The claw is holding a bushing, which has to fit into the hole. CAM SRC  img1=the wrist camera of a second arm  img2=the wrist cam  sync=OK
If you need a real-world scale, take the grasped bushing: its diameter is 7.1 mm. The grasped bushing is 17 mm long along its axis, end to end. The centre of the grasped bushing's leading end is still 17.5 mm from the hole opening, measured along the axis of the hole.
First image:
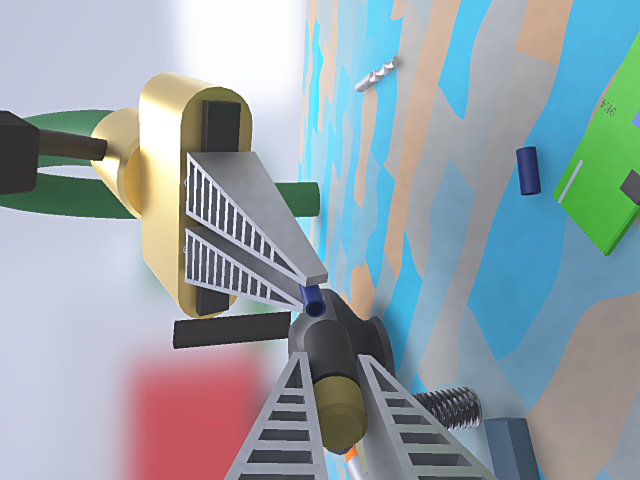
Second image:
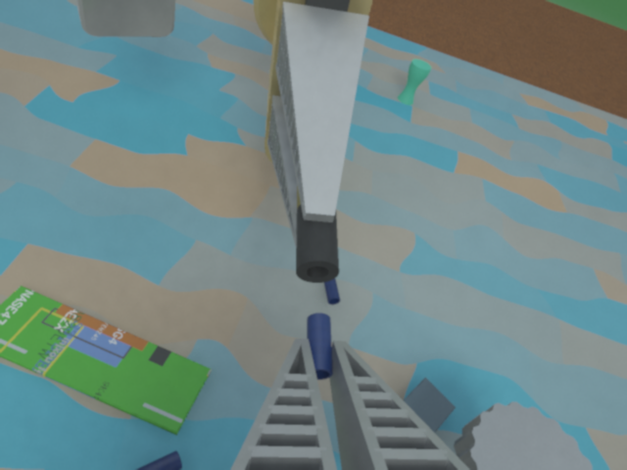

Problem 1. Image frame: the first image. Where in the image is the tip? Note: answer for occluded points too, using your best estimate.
[315, 308]
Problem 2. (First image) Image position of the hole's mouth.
[326, 339]
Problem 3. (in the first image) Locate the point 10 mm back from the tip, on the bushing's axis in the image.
[311, 293]
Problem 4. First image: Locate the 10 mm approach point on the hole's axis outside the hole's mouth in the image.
[324, 321]
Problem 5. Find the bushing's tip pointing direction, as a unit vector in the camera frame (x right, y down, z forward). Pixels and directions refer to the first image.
[0.17, 0.40, -0.90]
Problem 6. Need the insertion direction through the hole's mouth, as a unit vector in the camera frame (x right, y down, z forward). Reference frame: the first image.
[0.07, 0.38, -0.92]
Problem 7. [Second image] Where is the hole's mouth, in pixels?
[317, 272]
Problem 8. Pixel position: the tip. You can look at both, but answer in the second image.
[318, 319]
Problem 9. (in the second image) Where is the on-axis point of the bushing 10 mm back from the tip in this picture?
[319, 349]
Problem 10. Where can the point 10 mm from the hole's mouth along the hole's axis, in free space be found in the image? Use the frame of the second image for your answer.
[318, 300]
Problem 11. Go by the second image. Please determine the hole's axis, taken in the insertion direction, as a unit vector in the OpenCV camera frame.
[-0.01, -0.82, 0.58]
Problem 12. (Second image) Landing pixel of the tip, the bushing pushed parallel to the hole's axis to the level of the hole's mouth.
[317, 268]
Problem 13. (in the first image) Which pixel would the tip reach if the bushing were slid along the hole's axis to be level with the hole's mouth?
[319, 337]
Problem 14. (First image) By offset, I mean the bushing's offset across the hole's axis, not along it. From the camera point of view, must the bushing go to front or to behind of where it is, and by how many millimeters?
To behind, 0.8 mm
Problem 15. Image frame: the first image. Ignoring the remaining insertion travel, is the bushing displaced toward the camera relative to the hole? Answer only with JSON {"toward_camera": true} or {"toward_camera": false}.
{"toward_camera": true}
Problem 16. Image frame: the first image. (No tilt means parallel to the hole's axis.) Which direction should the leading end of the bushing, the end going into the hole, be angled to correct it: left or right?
left
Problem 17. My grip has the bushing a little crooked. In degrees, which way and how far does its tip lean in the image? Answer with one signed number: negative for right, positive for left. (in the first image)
-6°
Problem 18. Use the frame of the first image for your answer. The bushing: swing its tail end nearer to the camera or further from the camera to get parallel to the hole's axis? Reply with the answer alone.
Further
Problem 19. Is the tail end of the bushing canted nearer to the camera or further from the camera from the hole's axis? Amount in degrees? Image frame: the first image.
3 degrees nearer
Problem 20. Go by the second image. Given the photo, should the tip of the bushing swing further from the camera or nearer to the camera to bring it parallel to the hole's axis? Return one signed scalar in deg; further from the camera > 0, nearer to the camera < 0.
-6
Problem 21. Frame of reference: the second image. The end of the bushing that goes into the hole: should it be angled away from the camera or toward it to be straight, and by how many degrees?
Toward the camera, 6°
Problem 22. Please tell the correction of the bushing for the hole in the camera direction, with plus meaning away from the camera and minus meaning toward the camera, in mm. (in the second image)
+2.3 mm
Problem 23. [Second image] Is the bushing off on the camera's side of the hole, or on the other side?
the camera's side
